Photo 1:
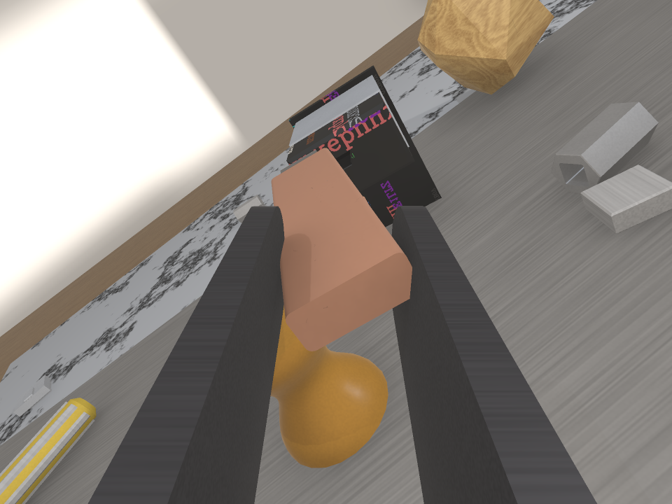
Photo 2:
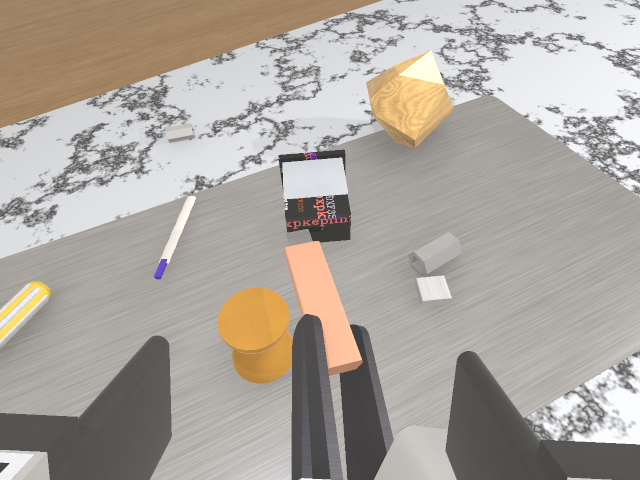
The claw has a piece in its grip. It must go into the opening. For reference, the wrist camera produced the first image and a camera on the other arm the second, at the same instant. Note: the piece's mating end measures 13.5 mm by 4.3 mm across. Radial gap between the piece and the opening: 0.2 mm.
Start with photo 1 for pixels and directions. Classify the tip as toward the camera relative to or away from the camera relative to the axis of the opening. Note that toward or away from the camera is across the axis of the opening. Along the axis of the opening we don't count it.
toward
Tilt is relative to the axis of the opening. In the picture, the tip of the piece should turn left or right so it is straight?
right
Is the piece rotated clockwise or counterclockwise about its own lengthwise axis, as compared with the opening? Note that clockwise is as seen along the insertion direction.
clockwise
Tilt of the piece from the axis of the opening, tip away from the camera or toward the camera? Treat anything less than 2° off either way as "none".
away
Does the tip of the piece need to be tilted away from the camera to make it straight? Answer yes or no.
no
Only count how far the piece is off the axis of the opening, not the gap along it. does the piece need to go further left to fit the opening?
no
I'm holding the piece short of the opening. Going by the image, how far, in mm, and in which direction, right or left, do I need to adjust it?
12.2 mm, right
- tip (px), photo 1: (301, 165)
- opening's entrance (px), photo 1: (337, 165)
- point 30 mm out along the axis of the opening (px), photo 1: (337, 200)
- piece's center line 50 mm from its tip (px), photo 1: (321, 218)
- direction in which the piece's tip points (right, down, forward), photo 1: [-0.16, -0.42, 0.89]
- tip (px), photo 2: (297, 233)
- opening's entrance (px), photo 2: (311, 230)
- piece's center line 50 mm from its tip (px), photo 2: (319, 304)
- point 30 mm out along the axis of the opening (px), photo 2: (314, 269)
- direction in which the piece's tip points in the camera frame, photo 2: [-0.26, -0.72, 0.64]
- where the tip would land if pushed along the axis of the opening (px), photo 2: (296, 221)
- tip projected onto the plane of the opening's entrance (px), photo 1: (303, 155)
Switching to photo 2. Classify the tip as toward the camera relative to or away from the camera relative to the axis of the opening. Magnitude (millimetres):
toward, 9.0 mm
